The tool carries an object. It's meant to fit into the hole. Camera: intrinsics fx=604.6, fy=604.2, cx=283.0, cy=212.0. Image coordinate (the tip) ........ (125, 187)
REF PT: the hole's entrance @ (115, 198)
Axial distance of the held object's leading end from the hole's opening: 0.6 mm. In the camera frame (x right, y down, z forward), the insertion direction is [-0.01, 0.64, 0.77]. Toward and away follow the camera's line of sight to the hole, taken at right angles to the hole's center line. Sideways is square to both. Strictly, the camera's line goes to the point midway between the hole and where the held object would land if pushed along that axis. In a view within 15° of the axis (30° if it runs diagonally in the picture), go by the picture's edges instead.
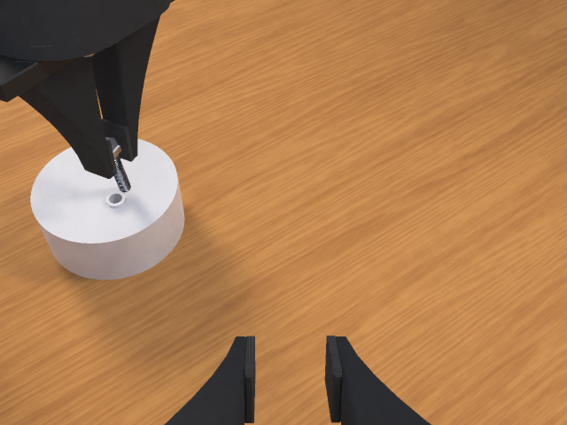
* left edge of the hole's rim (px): (109, 200)
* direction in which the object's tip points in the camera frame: [-0.01, 0.49, 0.87]
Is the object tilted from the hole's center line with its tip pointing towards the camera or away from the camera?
away
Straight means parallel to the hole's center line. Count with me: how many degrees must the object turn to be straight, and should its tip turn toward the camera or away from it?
10 degrees, toward the camera.
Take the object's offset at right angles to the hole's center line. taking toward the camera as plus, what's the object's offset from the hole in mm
-4 mm
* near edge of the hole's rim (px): (116, 203)
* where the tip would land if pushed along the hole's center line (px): (125, 188)
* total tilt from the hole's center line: 10°
